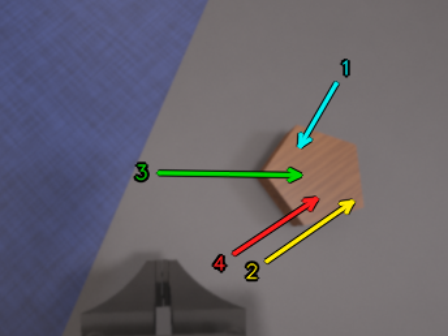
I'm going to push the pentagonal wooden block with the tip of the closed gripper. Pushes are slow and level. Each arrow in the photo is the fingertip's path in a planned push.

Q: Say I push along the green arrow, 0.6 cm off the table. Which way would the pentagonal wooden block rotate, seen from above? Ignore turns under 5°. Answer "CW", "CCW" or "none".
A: none
